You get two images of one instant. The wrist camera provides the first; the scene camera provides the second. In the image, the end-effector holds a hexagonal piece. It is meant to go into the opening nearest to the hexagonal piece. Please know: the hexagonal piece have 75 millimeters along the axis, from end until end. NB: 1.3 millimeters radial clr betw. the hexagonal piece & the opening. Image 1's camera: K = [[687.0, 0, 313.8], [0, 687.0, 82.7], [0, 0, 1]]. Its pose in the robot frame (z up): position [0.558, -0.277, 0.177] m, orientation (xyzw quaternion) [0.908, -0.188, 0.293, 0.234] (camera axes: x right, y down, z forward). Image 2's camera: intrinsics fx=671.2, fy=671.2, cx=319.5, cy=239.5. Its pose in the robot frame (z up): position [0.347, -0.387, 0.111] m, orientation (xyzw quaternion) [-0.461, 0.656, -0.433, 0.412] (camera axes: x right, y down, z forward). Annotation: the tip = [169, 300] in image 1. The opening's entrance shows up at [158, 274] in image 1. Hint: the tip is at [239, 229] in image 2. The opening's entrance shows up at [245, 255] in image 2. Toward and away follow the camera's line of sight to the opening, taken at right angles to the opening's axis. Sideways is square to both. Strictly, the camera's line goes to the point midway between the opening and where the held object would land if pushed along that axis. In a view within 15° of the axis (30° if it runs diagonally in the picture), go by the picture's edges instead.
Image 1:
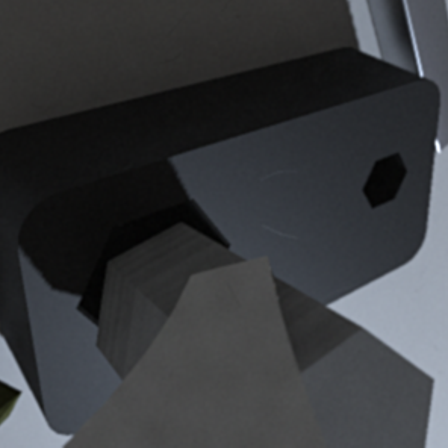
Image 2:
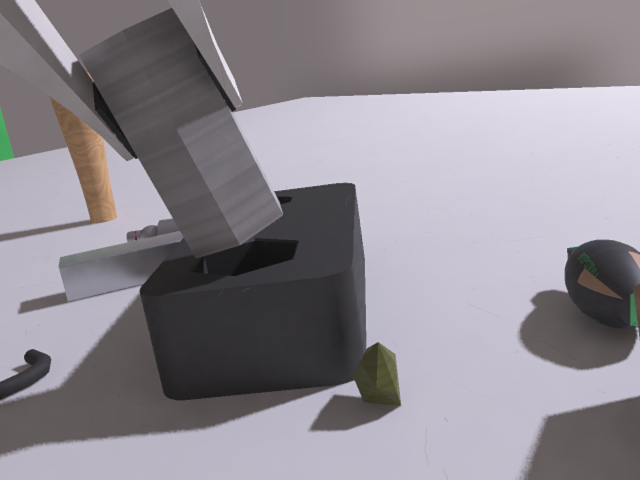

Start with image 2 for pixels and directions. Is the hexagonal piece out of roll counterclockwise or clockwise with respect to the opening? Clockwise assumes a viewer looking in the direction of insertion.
counterclockwise
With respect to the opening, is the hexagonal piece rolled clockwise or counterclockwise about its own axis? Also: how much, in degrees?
counterclockwise, 10 degrees
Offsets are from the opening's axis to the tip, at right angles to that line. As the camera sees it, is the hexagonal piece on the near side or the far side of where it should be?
the near side
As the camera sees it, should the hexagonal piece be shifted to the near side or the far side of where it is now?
the far side
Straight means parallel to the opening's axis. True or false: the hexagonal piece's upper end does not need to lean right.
false
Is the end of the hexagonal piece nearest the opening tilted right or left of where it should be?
right
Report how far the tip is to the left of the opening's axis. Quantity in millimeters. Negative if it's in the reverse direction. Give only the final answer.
0.5
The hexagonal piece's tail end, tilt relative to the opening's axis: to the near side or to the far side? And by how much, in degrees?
near side, 1 degree
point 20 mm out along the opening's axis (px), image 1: [197, 317]
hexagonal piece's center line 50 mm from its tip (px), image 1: [267, 385]
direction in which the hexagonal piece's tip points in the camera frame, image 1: [-0.54, -0.05, 0.84]
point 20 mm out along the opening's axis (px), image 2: [235, 202]
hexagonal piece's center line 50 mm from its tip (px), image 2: [169, 102]
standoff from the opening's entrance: 10.9 mm
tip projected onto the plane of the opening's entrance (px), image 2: [244, 257]
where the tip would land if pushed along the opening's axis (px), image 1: [150, 278]
